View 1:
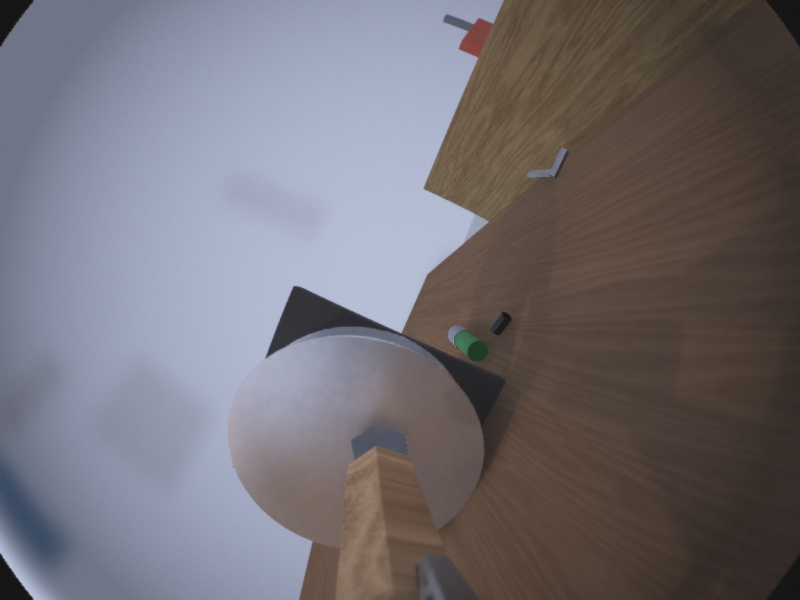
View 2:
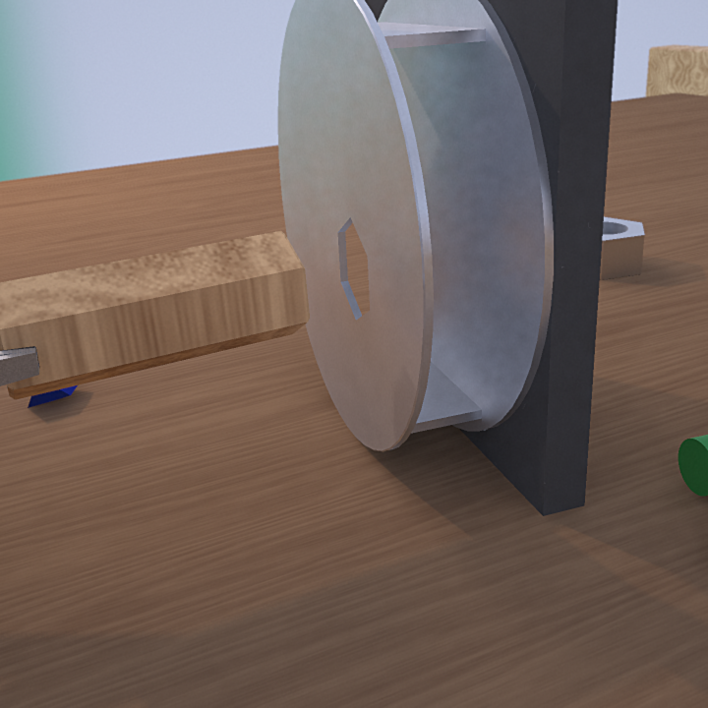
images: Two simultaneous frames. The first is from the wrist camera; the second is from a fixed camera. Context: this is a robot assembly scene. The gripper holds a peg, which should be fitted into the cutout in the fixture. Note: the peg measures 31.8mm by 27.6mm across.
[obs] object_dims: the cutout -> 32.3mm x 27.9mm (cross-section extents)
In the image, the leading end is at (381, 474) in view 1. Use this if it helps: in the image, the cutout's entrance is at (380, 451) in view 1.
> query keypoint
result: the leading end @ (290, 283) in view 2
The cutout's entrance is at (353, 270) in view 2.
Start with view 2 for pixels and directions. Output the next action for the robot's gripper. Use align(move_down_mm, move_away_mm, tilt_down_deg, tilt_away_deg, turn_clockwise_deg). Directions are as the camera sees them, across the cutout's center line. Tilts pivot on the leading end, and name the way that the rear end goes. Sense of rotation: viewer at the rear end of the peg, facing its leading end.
align(-1.0, -1.4, -3, 7, 2)
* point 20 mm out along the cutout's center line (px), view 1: (379, 473)
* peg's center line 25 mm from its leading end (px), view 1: (385, 504)
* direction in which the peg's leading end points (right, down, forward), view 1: [-0.11, 0.09, 0.99]
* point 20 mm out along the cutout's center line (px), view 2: (288, 279)
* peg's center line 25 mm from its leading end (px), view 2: (209, 300)
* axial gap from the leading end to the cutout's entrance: 19.2 mm
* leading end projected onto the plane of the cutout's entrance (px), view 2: (352, 273)
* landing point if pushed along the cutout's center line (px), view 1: (381, 453)
